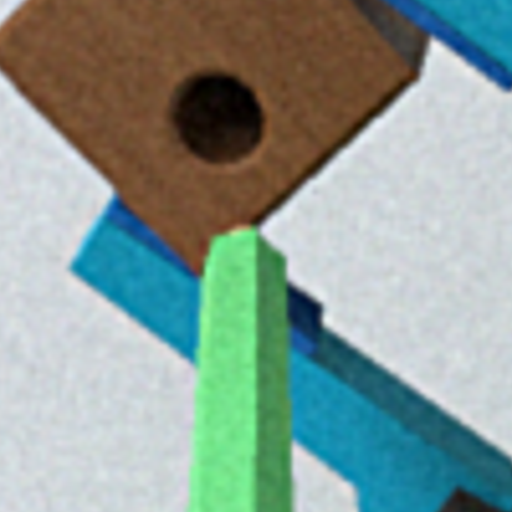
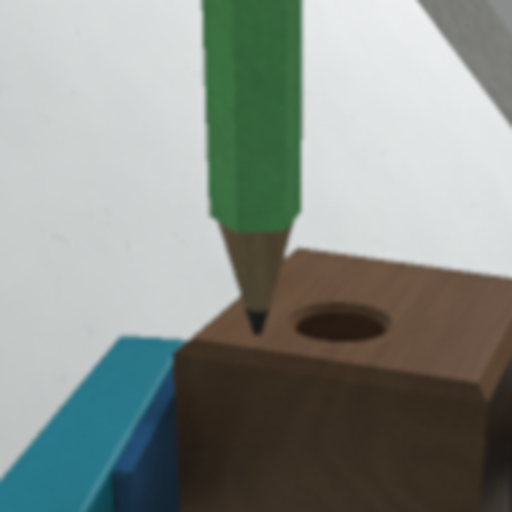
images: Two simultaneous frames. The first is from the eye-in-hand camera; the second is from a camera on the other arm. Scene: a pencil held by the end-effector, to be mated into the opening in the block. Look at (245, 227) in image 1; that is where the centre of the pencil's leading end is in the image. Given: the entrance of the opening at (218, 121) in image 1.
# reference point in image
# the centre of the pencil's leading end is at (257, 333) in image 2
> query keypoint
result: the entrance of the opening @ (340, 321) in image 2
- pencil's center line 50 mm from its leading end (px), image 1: (241, 444)
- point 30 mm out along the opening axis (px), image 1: (168, 201)
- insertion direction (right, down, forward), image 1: [0.01, -0.43, 0.90]
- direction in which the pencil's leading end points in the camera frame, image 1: [-0.10, -0.48, 0.87]
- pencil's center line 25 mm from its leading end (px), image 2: (253, 47)
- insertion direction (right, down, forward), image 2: [-0.08, 0.92, 0.38]
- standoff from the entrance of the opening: 1.3 mm
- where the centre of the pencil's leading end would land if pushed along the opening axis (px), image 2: (257, 348)
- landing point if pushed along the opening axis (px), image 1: (246, 223)
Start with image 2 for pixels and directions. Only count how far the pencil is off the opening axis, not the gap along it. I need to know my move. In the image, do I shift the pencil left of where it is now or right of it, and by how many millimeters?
Right of it, 7.2 mm
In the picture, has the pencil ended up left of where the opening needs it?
Yes
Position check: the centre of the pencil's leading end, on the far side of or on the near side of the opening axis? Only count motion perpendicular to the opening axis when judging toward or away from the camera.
near side
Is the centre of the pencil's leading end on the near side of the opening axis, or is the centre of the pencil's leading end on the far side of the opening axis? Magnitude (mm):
near side, 6.2 mm
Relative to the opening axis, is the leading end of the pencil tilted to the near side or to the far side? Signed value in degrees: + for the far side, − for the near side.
7
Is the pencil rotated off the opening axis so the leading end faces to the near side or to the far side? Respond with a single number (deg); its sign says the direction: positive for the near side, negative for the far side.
-7
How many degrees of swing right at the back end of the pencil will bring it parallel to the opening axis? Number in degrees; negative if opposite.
0
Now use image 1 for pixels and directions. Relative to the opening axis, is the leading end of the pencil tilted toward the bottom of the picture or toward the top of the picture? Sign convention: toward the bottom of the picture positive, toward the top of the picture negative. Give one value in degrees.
-4
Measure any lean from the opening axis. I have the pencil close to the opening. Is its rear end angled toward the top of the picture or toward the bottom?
Bottom
